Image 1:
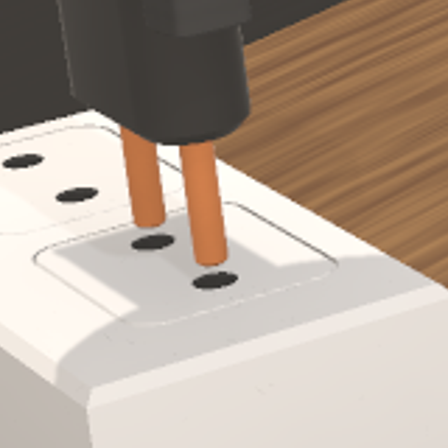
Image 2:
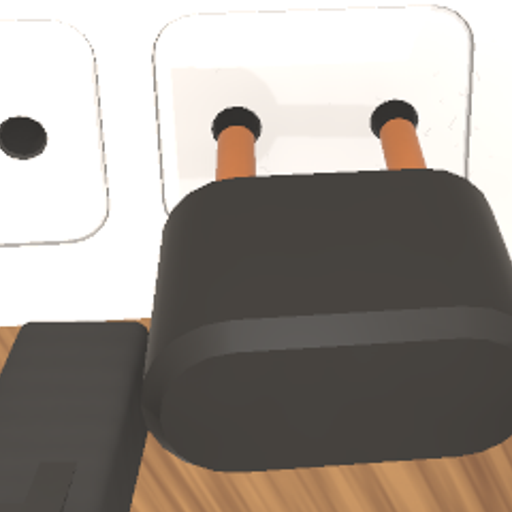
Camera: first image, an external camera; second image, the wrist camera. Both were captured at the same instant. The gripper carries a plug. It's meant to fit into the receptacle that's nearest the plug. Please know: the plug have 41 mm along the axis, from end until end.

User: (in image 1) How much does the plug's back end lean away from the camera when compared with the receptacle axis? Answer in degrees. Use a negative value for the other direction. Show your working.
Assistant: If it were straight, the plug would be seen about 70° from end-on
It's seen about 70° from end-on
Its back end leans 70 - 70 = 0°
=> 0
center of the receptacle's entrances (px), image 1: (183, 261)
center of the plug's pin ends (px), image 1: (180, 242)
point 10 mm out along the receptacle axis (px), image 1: (173, 190)
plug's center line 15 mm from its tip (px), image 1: (165, 135)
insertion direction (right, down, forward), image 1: [0.07, 0.94, 0.33]
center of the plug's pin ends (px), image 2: (317, 136)
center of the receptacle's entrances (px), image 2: (315, 124)
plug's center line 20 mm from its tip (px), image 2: (330, 240)
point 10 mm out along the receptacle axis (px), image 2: (321, 170)
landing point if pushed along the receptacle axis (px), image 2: (315, 124)
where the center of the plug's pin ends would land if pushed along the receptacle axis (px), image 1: (183, 261)
